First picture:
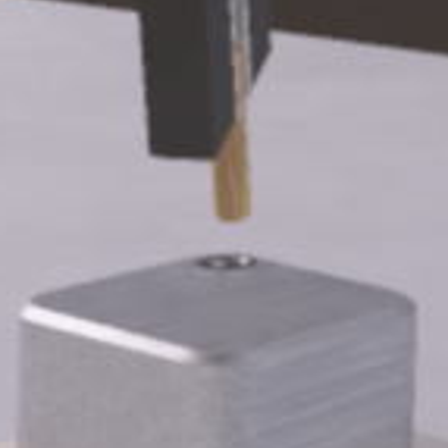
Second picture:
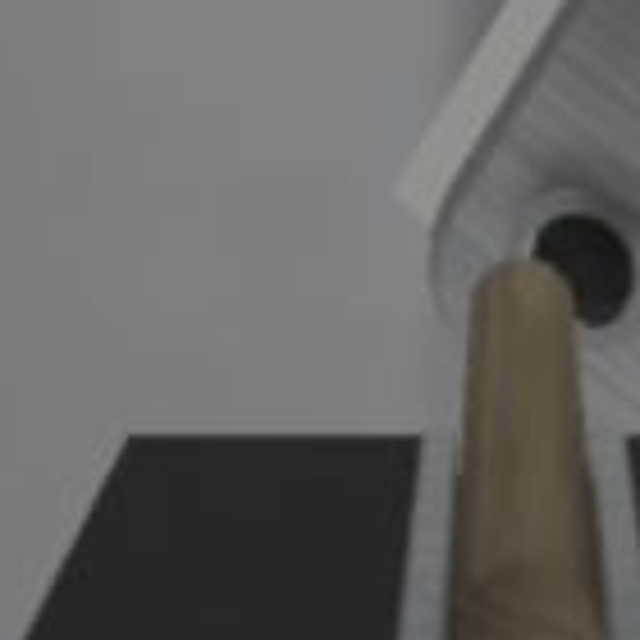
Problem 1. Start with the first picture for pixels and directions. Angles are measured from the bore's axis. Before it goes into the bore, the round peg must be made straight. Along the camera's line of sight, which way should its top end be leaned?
Away from the camera
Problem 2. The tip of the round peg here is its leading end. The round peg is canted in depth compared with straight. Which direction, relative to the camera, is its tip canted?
Away from the camera
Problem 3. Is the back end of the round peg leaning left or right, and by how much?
Left, 4°
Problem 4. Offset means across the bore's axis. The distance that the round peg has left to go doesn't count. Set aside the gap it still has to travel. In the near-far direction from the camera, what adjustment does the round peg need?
Move it nearer the camera.
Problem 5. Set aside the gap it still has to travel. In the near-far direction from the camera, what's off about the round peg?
It's too far from the camera.
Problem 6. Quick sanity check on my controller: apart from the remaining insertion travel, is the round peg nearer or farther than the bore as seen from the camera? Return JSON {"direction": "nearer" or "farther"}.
{"direction": "farther"}
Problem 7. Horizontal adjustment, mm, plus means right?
-1 mm
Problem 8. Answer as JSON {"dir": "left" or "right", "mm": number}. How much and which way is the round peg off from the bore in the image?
{"dir": "right", "mm": 1}
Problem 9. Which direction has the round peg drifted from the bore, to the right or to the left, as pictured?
It has drifted to the right.
